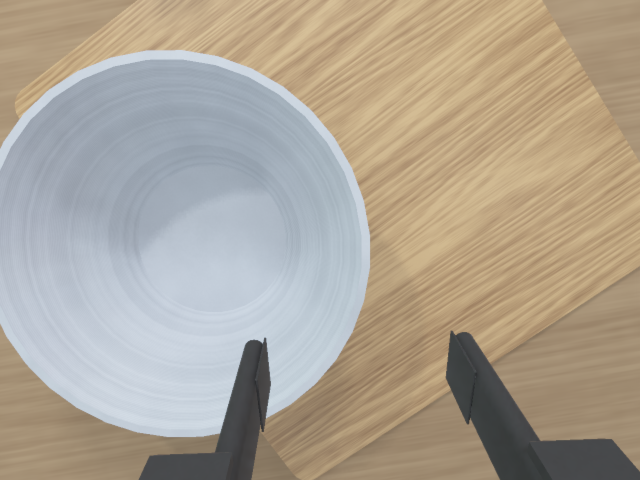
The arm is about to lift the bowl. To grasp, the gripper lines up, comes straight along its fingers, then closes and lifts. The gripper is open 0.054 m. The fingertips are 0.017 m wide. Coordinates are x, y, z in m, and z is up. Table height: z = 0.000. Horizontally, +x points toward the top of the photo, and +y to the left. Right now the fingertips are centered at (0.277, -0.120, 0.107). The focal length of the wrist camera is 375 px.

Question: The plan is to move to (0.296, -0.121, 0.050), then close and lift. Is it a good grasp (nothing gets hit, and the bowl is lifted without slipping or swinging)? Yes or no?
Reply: No

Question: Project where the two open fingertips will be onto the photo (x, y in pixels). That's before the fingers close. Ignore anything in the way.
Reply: (288, 267) and (409, 262)

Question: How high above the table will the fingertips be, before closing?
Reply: 0.050 m
